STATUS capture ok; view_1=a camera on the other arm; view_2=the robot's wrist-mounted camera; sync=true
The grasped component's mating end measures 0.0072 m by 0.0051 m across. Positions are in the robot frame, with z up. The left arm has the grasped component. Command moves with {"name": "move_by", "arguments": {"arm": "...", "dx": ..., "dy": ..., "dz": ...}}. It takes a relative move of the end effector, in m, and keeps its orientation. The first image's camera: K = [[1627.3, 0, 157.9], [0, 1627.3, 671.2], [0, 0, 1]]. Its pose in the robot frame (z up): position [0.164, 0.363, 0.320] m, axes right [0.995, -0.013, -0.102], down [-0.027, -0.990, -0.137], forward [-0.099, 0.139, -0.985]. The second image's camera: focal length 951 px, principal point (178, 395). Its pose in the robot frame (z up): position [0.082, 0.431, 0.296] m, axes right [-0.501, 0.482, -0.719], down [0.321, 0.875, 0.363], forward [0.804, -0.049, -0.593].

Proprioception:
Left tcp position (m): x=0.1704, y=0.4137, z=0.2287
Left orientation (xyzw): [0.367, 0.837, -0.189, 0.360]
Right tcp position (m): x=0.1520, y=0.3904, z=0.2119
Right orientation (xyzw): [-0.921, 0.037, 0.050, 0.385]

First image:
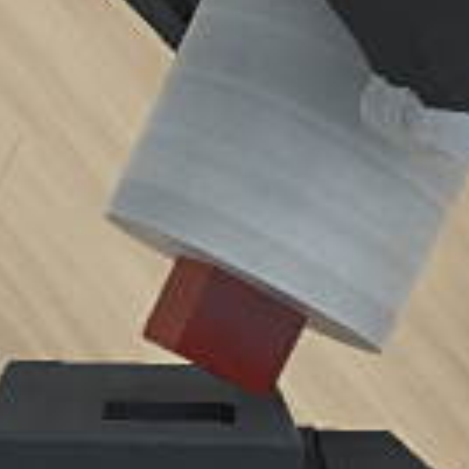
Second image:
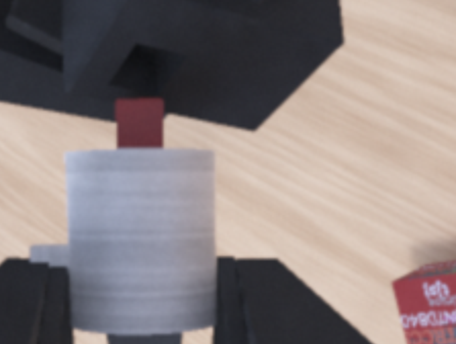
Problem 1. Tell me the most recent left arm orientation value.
[0.367, 0.837, -0.189, 0.360]
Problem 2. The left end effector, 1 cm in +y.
{"name": "move_by", "arguments": {"arm": "left", "dx": 0.0000, "dy": 0.0100, "dz": 0.0000}}
